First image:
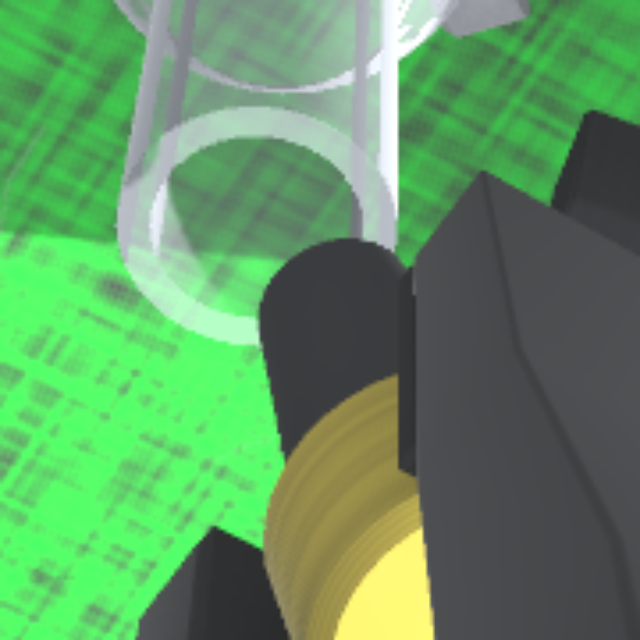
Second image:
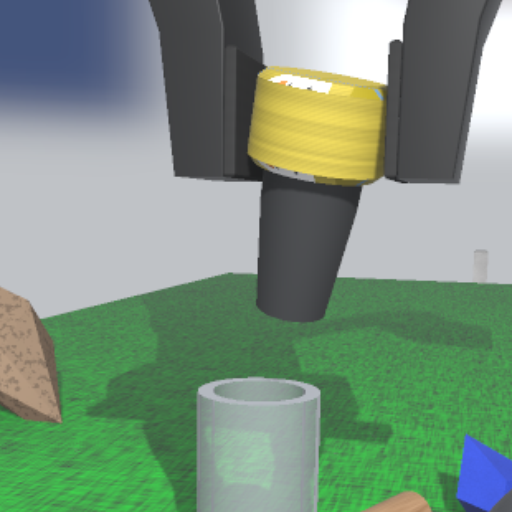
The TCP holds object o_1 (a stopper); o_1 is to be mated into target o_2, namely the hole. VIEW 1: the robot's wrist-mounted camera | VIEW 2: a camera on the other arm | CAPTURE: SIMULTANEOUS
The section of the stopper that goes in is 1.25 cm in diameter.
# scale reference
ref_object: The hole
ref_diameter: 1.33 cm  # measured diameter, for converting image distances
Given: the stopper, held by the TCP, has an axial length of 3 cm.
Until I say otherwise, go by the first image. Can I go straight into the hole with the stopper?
No. Swing the stopper's back end 15 degrees to the left and 4 degrees away from the viewer, pivoting on its tip. Move the stopper 5 mm to the left and 3 mm away from the viewer. Then slide it straight in.
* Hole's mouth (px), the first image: [256, 228]
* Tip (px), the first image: [336, 310]
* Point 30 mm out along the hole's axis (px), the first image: [227, 551]
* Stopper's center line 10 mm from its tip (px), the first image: [380, 406]
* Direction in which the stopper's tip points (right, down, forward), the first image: [-0.27, -0.30, 0.92]
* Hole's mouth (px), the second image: [259, 390]
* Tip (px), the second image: [290, 308]
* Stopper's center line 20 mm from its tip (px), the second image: [315, 161]
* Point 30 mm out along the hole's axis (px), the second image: [263, 176]
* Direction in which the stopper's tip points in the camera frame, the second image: [-0.15, 0.91, 0.38]
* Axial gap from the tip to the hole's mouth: 12 mm
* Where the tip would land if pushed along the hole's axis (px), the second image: [288, 398]
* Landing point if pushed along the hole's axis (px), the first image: [341, 192]
